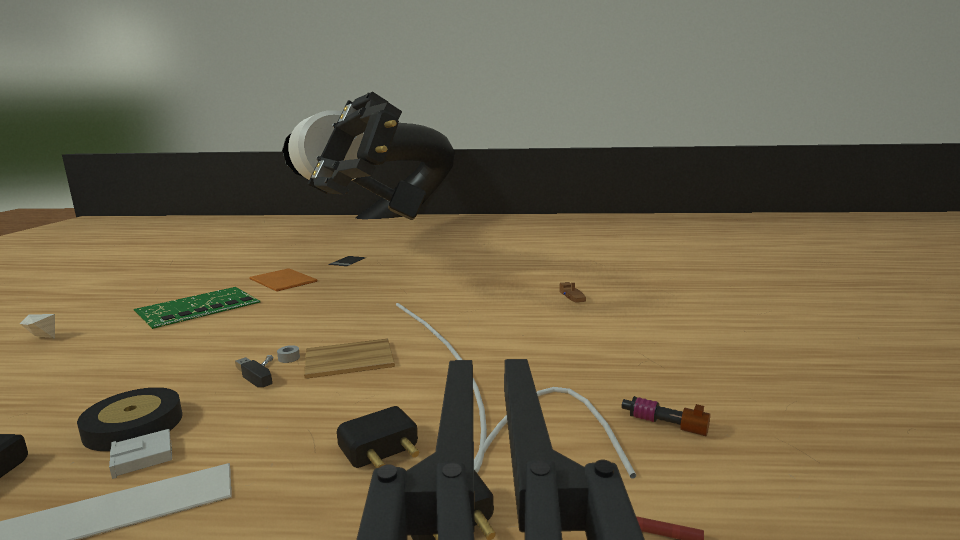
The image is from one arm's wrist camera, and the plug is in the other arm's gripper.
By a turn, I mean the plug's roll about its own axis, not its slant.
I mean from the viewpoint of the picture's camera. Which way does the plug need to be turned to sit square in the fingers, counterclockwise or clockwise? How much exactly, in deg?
clockwise, 6°
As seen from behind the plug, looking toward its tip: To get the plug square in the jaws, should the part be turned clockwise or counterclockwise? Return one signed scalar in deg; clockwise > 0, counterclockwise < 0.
-6
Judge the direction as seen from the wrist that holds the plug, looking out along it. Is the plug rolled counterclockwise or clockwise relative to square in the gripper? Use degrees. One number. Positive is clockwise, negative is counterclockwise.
+6
